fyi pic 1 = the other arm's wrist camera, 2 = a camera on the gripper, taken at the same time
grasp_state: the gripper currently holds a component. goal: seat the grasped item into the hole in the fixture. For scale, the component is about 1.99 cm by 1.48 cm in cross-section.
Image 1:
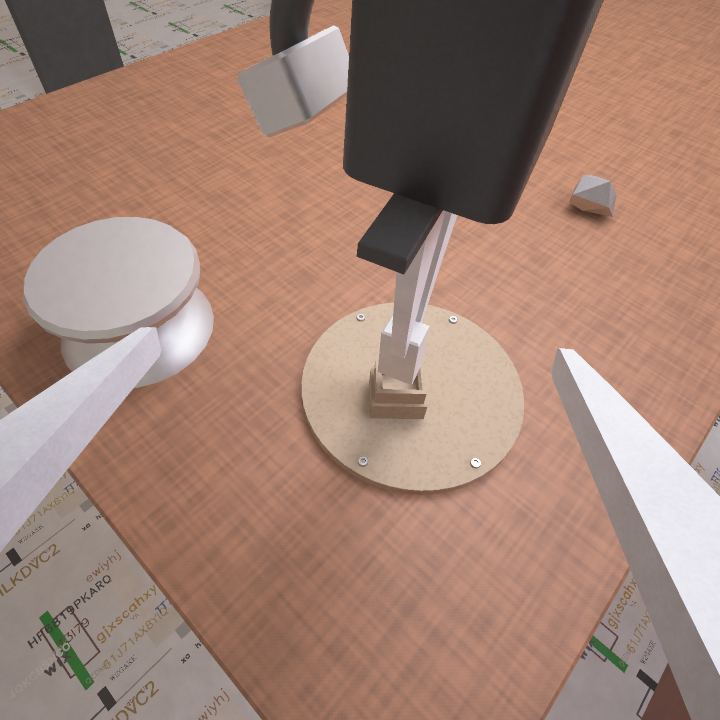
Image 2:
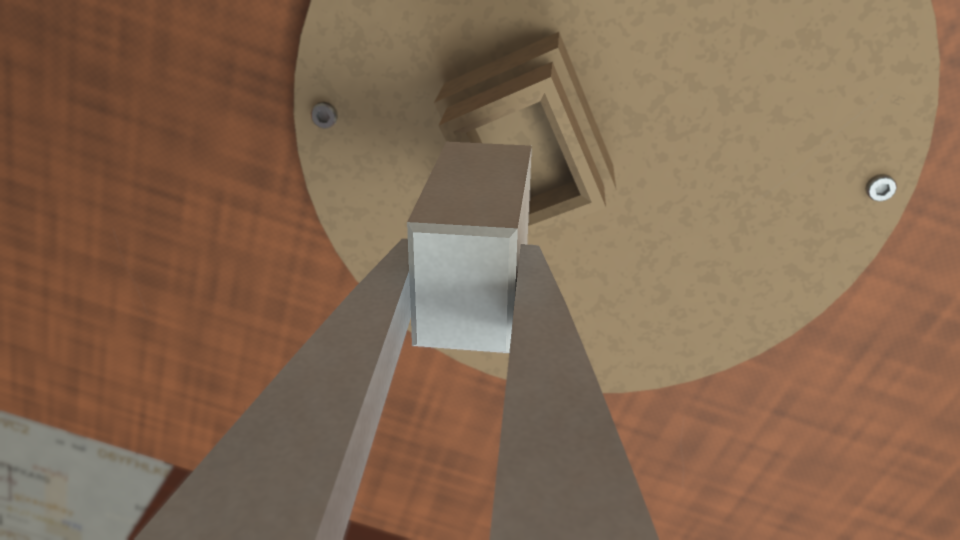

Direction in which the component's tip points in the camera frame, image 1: [-0.01, 0.59, 0.81]
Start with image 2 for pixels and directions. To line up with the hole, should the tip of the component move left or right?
Right
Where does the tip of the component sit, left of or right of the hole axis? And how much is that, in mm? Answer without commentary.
Left, 5.5 mm
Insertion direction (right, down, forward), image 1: [-0.04, 0.59, 0.81]
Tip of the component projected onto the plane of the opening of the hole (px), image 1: (396,383)
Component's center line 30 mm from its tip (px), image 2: (466,274)
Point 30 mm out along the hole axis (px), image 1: (407,344)
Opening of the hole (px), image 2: (523,167)
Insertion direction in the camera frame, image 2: [0.12, -0.50, 0.86]
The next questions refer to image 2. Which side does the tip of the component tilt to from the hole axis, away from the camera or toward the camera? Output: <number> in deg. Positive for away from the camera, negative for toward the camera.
1.5
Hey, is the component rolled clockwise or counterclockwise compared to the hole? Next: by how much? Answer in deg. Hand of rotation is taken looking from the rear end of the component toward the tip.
Clockwise, 25.6°
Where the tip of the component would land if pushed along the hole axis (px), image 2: (495,165)
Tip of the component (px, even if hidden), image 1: (399,369)
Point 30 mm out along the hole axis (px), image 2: (512,238)
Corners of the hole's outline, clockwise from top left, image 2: (464,135), (539,103), (581,198), (508,225)
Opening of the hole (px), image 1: (400,376)
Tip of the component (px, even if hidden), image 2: (488,195)
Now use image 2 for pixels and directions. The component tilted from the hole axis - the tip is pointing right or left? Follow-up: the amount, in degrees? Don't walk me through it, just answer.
Right, 0.8°
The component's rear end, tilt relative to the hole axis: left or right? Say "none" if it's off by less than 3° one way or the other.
none
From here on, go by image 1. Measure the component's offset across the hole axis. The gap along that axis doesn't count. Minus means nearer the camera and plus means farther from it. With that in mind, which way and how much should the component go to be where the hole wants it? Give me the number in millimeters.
+5.4 mm
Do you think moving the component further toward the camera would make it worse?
Yes
